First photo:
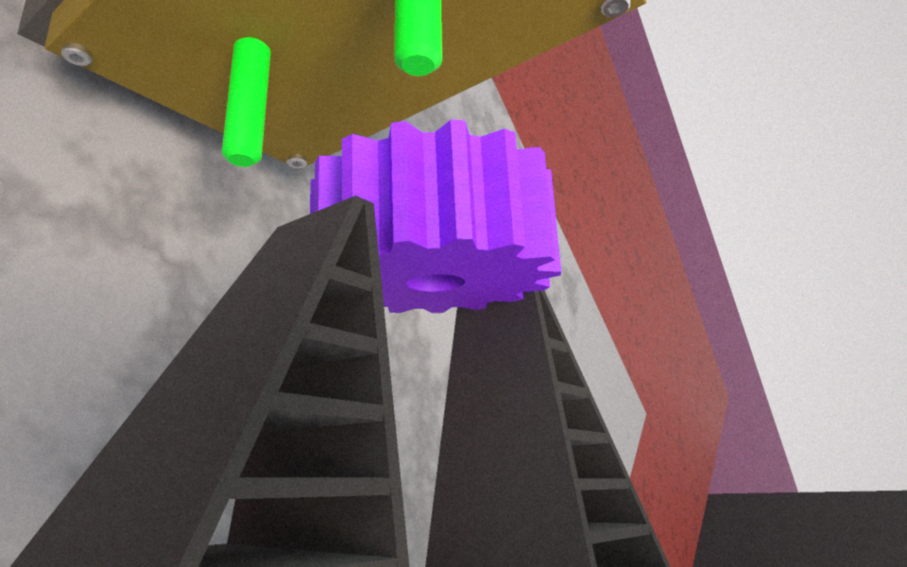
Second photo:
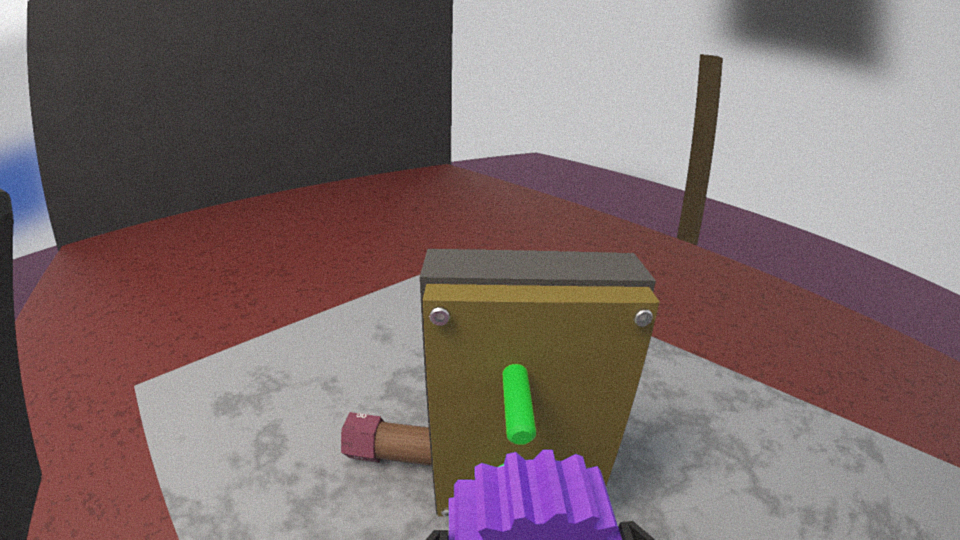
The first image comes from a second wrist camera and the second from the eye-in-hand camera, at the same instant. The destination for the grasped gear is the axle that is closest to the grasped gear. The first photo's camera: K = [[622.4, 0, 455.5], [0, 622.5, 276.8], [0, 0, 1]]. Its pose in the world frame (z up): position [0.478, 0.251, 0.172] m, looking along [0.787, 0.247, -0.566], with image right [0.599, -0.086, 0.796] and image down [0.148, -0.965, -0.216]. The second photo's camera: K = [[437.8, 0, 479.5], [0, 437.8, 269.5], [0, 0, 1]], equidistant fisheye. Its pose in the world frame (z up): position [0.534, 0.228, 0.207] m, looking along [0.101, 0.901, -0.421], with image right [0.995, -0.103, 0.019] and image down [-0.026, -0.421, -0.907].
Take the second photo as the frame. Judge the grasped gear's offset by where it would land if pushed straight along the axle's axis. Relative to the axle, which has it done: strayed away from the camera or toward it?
toward
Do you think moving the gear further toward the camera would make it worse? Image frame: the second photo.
Yes
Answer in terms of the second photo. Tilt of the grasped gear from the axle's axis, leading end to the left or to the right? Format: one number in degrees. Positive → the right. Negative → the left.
-2.4
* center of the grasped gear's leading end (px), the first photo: (431, 182)
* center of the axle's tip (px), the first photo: (418, 65)
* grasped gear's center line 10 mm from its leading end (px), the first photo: (434, 239)
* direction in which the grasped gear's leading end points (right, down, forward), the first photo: [-0.05, -0.95, 0.30]
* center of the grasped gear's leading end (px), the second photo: (527, 500)
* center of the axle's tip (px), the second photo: (521, 437)
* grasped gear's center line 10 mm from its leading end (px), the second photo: (532, 532)
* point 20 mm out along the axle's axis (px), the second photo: (527, 491)
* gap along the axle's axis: 25.1 mm
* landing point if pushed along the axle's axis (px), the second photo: (521, 430)
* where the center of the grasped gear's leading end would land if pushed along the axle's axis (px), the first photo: (430, 57)
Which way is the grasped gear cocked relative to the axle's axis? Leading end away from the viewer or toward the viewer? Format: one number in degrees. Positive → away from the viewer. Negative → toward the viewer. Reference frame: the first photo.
-1.8
